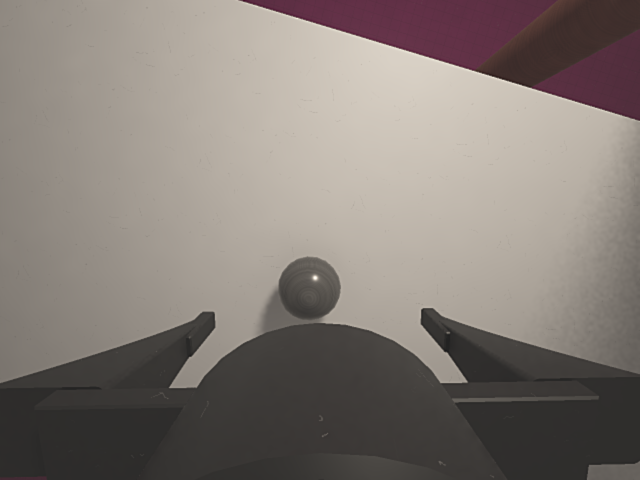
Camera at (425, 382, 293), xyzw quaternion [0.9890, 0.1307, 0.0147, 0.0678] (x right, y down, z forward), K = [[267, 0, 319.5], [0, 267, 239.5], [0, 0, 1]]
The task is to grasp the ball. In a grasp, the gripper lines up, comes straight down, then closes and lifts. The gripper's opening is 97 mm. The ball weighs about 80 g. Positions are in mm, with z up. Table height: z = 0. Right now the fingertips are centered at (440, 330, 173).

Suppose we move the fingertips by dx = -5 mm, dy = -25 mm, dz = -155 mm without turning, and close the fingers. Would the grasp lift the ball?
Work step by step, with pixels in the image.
Open fingertips: (260, 276) and (352, 275)
Their height above the table: 19 mm
Way in: clear.
The fingers overlap it by 44 mm from their tips.
Width at the pads: 61 mm
Once gripped, the pads press on it about 10° from head-on.
Weight: about 80 g
Center of mass: (309, 287), 9 mm horizontally from the middle of where it's gripped
The pads can hold that.
Answer: Yes.

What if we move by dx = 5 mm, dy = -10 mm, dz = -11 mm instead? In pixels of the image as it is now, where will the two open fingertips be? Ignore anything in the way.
(229, 330) and (415, 327)

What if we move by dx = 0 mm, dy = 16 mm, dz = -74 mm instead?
(257, 255) and (388, 254)
